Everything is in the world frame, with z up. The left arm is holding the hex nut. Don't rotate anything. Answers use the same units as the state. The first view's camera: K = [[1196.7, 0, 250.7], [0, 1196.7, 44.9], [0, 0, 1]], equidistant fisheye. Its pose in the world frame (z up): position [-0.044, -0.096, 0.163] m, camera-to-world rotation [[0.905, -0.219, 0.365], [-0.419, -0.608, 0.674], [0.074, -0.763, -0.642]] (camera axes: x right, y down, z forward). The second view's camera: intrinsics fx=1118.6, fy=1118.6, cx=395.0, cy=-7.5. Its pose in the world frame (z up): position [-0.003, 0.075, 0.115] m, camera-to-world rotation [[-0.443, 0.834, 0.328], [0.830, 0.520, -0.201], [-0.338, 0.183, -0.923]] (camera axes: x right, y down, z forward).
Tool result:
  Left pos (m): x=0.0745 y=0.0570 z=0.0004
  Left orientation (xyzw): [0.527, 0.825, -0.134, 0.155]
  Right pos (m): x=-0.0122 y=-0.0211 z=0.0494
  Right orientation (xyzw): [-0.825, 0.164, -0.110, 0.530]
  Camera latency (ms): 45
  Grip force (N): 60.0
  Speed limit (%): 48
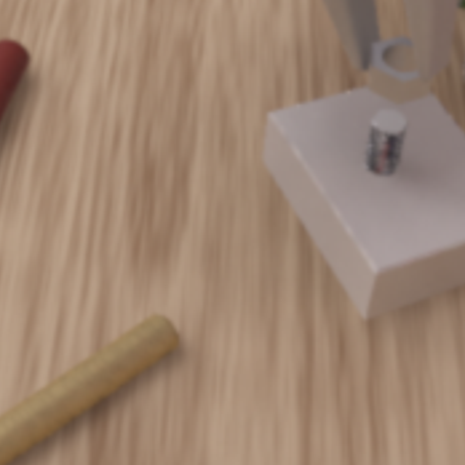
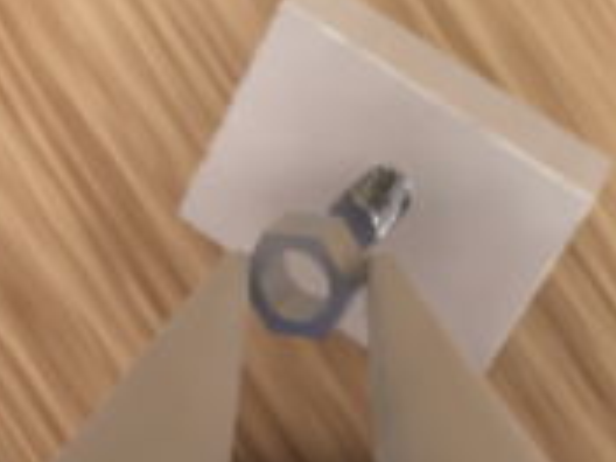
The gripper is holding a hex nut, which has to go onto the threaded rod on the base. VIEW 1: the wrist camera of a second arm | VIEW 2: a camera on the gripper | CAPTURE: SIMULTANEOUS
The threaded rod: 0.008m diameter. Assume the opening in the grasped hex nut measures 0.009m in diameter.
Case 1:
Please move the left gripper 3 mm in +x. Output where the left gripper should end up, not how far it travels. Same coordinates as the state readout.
x=0.0775 y=0.0570 z=0.0004
